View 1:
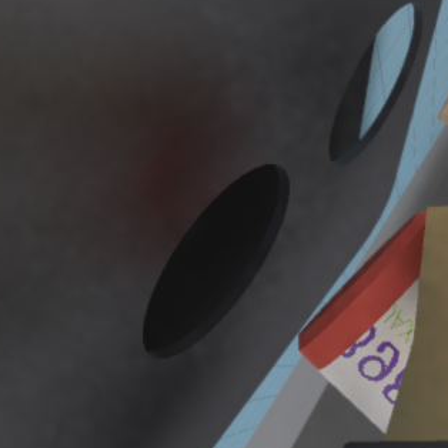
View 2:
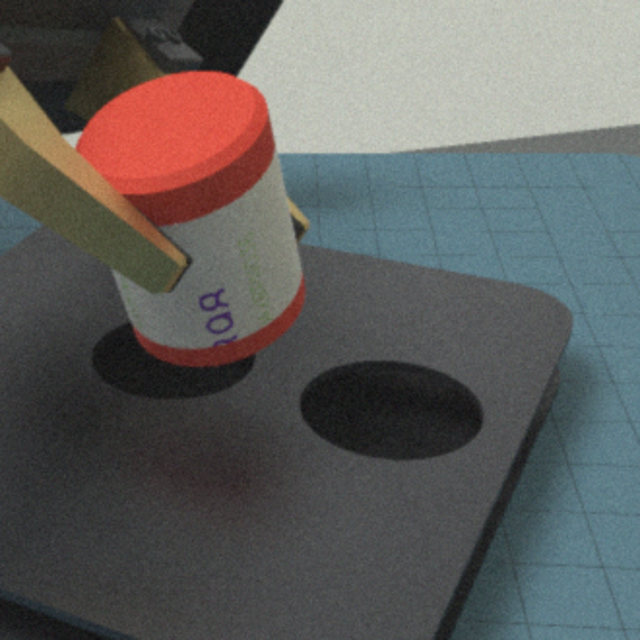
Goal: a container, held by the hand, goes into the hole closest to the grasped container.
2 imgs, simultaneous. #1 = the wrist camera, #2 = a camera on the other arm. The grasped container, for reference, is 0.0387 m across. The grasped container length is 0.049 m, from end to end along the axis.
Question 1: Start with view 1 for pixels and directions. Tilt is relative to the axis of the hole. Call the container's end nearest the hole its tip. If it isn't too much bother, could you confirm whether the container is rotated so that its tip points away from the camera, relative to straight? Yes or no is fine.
No

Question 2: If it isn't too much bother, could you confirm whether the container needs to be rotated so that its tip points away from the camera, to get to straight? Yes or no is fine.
Yes

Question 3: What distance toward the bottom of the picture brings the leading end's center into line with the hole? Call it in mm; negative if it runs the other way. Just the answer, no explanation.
+11.4

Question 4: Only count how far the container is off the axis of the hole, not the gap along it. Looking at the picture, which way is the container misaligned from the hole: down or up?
Up

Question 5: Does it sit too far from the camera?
Yes.

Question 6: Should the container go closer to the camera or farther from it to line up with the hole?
Closer

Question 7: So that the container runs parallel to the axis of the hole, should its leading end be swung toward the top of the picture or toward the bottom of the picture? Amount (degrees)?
down, 13 degrees

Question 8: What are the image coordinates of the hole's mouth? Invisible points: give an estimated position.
[224, 261]

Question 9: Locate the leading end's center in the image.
[359, 272]

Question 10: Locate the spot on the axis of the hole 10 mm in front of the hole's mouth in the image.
[270, 290]

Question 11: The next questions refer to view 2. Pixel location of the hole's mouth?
[173, 354]

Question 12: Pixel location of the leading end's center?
[219, 311]

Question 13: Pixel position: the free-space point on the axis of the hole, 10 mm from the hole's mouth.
[172, 318]

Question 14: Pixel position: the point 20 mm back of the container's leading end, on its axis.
[199, 240]

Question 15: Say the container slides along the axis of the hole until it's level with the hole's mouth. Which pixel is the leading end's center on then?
[218, 385]

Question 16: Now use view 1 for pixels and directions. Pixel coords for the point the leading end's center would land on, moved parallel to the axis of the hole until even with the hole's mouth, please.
[277, 224]

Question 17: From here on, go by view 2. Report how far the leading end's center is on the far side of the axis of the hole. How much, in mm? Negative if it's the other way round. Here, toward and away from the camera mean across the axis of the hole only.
-14.2

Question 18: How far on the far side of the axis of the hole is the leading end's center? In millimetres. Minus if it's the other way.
-14.2
